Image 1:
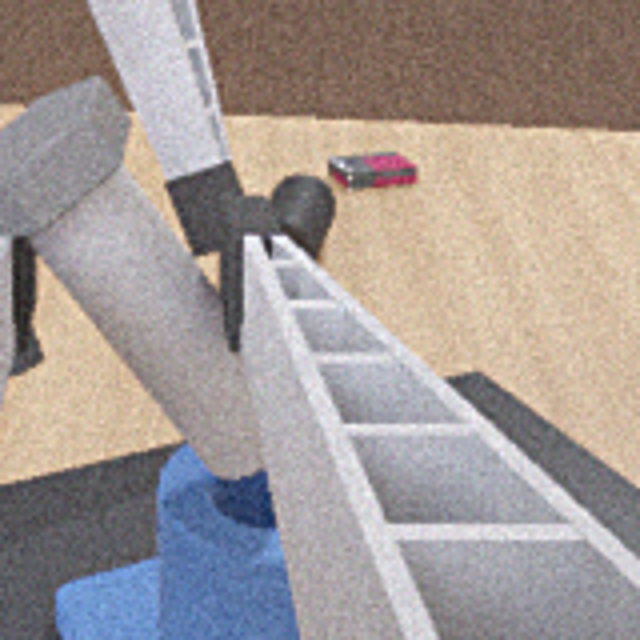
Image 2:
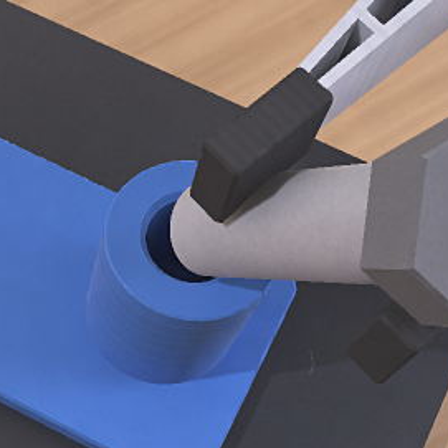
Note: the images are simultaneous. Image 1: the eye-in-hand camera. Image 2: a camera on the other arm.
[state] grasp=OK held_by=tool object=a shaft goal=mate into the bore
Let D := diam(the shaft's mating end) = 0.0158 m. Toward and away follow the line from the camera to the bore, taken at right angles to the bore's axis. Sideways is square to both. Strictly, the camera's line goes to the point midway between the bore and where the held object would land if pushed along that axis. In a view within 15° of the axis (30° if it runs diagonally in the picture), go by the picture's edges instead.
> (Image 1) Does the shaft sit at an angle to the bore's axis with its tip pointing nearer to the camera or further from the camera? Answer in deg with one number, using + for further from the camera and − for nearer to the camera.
8

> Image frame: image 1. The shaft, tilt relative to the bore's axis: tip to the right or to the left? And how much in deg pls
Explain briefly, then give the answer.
Tip at (260, 442)
50 mm back along its center line: (48, 167)
If it were straight, that would be at (272, 96)
The difference has a component of 218.6 px to the left
At about 7.81 px/mm, that's 218.6 / 7.81 = 28.0 mm
Its rear end leans asin(28.0 / 50) = 34° that way, so its tip points to the right
Answer: 34° right

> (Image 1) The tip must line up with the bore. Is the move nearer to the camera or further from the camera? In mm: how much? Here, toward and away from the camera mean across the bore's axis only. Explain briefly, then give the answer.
Image 1: tip at (260, 442), bore at (269, 487)
Image 2: tip at (203, 228), bore at (193, 237)
Let g be the gap along the axis, d the offset away from image 1's camera, and s the offset to the right in image 1
s ≈ -1.5 mm
In image 1 it looks 5.7 mm out along the axis: 0.82 g + 0.58 d = 5.7
In image 2 it looks 2.0 mm out along the axis: 0.5 g - 0.72 d + 0.49 s = 2.0
Solving: g = 6.5 mm, d = 0.7 mm
Answer: 0.7 mm nearer

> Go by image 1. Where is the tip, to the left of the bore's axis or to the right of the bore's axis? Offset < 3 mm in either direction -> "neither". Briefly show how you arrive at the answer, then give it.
Tip at (260, 442), bore at (269, 487)
Gap along the axis ≈ 6.5 mm
Pushed straight in, it lands at (258, 483)
Its miss has a component of 11.1 px to the left
Scale that way ≈ 7.23 px/mm
Offset = 11.1 / 7.23 = 1.5 mm
Answer: neither

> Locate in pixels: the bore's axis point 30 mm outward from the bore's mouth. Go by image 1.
(277, 290)

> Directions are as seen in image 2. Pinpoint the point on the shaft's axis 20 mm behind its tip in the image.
(283, 226)

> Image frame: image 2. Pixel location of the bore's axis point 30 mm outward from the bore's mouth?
(235, 140)

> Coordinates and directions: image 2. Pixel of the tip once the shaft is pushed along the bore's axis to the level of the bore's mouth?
(195, 246)

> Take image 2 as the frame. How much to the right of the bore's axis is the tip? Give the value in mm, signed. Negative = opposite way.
0.9
